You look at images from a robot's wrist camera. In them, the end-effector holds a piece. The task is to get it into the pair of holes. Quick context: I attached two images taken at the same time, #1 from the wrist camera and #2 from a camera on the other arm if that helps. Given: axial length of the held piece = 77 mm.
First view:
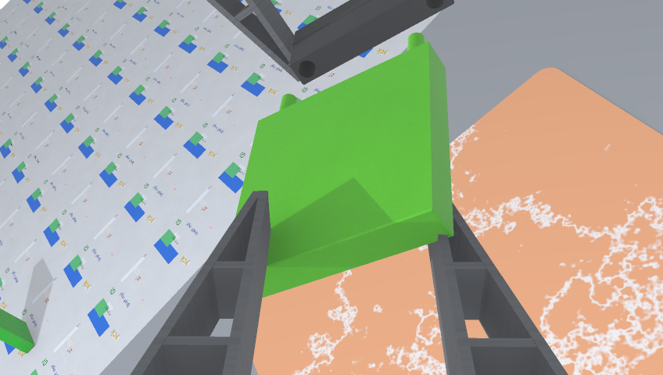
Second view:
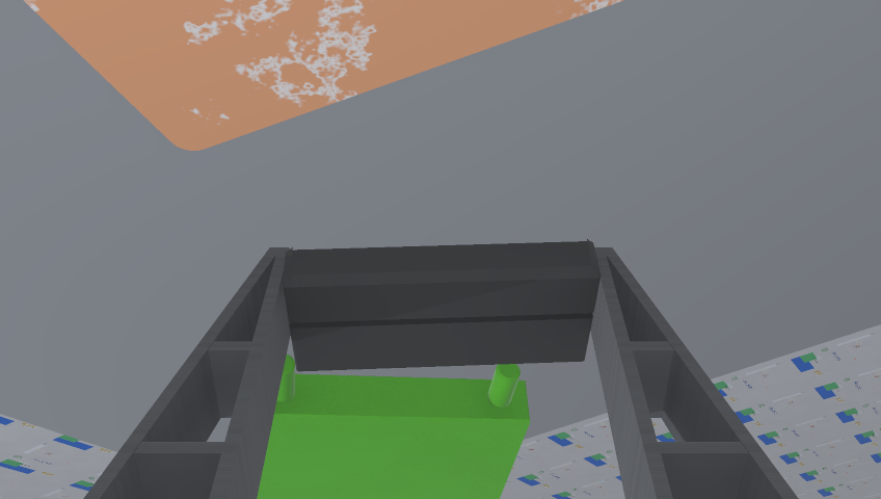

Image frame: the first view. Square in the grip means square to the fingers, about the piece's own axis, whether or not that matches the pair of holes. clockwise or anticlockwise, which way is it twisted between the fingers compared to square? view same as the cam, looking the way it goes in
anticlockwise
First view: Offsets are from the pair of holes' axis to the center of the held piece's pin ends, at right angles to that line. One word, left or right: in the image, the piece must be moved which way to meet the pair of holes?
right
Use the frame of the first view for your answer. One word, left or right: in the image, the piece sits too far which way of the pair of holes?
left
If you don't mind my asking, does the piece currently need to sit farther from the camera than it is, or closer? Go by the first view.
closer
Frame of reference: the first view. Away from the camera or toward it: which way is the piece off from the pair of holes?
away
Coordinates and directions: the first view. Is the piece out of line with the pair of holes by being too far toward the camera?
No
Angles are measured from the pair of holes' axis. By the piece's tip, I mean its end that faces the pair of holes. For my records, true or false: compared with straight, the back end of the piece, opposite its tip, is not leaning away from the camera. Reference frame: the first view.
False
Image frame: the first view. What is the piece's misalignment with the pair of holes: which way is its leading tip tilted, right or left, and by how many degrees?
Right, 2 degrees
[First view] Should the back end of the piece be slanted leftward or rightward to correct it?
It should be slanted rightward.
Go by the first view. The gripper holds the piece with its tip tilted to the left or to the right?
The tip is tilted to the right.
